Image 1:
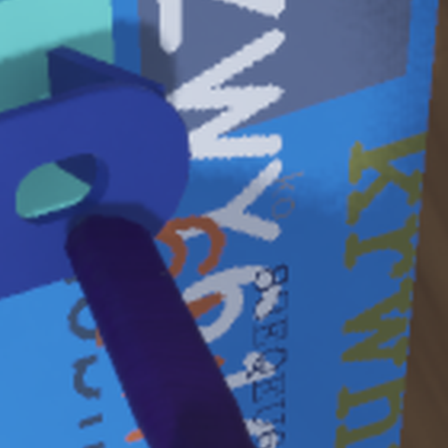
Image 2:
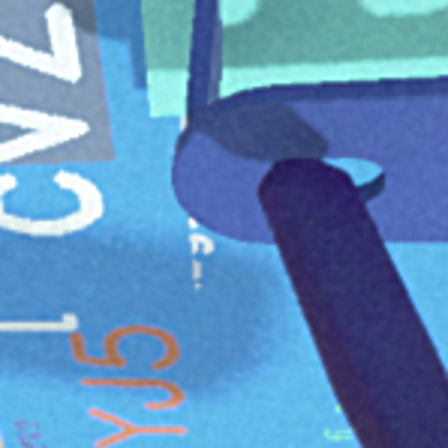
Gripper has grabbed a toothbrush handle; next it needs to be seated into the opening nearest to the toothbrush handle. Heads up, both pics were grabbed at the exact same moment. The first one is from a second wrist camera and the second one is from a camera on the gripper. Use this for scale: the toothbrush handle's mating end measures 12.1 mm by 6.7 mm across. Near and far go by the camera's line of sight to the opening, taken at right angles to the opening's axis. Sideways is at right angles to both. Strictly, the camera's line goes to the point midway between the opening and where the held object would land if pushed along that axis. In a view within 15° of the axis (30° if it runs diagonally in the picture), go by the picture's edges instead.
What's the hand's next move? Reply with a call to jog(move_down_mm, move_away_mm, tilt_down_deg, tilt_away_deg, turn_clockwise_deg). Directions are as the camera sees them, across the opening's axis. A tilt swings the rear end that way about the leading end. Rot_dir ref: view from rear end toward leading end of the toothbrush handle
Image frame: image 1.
jog(-1.5, -6.9, -18, 2, -14)
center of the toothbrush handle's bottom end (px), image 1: (99, 226)
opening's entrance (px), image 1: (62, 189)
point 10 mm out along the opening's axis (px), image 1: (96, 211)
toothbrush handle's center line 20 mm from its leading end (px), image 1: (138, 309)
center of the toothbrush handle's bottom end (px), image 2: (297, 171)
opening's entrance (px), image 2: (326, 183)
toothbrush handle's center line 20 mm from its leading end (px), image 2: (338, 264)
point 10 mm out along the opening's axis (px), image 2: (325, 240)
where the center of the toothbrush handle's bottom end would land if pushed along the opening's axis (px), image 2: (297, 152)
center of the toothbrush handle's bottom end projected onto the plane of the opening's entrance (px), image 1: (88, 219)
